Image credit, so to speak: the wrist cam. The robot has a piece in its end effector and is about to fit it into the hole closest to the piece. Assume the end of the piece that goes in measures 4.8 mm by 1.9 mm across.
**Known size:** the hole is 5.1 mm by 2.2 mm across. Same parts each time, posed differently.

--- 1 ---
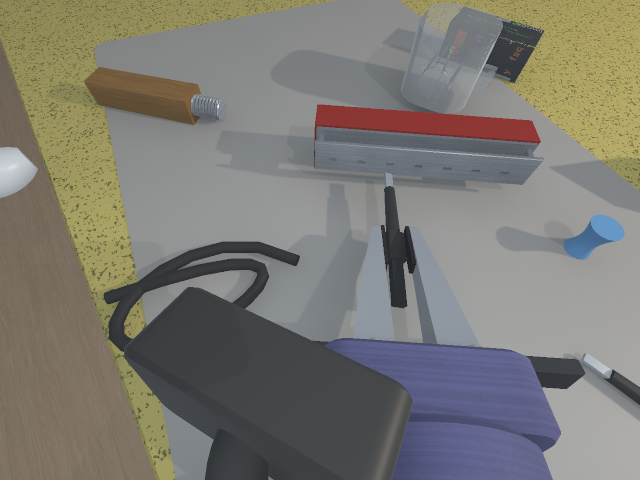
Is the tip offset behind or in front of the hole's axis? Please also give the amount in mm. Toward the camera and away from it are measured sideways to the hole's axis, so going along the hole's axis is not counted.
5.3 mm behind
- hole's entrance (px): [389, 164]

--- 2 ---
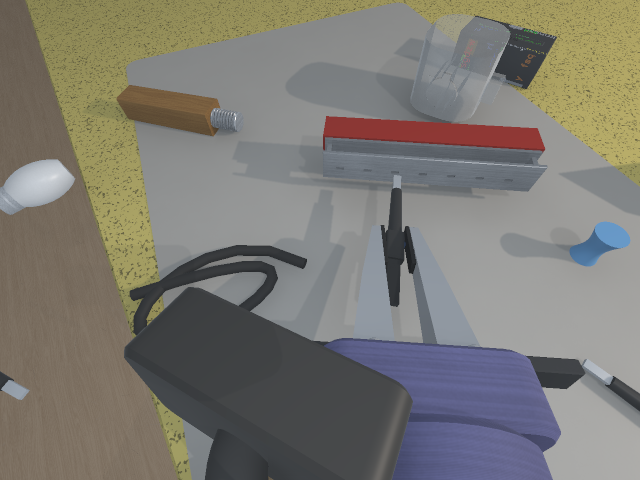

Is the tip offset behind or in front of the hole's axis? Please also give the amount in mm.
1.7 mm in front
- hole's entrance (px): [394, 172]

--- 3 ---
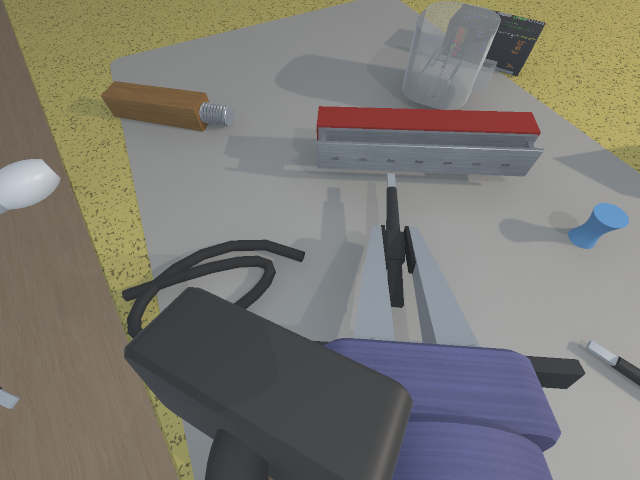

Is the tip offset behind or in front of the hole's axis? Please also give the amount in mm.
3.0 mm behind
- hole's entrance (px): [390, 160]

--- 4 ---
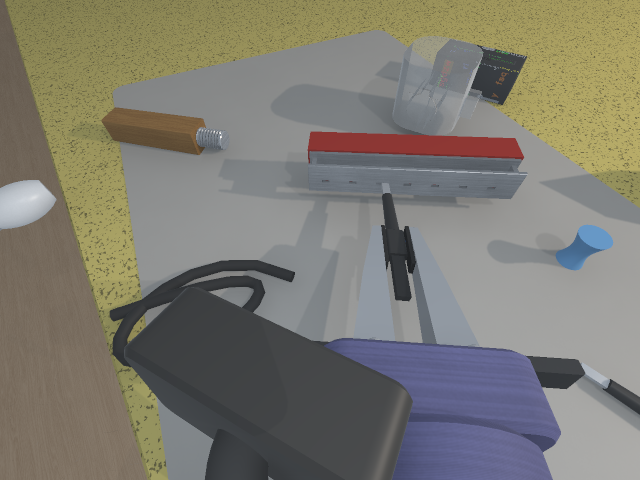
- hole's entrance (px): [379, 183]
